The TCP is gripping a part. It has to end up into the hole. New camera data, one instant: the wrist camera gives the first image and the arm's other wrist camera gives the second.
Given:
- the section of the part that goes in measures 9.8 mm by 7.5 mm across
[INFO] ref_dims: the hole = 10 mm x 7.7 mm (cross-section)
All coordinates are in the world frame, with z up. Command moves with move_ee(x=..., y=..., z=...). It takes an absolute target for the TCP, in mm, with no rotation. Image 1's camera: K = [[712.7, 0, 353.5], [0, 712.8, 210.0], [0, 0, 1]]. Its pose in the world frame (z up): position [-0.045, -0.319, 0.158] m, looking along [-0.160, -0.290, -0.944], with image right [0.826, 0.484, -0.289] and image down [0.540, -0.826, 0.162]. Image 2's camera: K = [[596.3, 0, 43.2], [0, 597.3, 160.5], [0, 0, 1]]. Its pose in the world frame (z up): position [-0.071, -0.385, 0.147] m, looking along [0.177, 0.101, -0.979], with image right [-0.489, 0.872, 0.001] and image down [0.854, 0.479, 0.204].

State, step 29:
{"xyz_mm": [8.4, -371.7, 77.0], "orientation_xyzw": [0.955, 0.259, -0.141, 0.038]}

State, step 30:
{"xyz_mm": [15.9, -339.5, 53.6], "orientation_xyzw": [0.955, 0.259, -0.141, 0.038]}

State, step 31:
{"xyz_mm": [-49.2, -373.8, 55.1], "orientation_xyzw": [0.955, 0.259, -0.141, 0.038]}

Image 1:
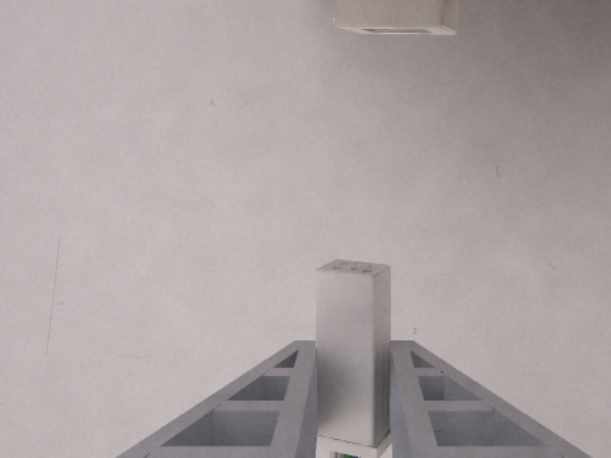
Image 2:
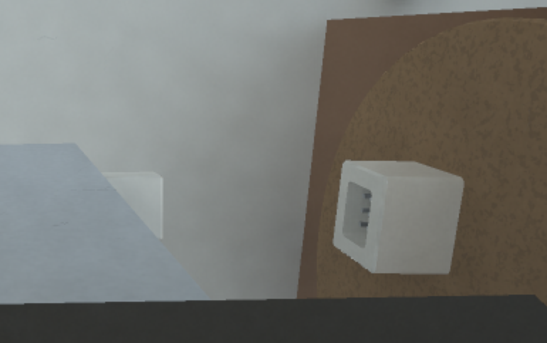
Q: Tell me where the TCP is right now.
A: [-49.2, -373.8, 55.1]
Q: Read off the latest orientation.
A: [0.955, 0.259, -0.141, 0.038]
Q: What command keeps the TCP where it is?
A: move_ee(x=-49.2, y=-373.8, z=55.1)
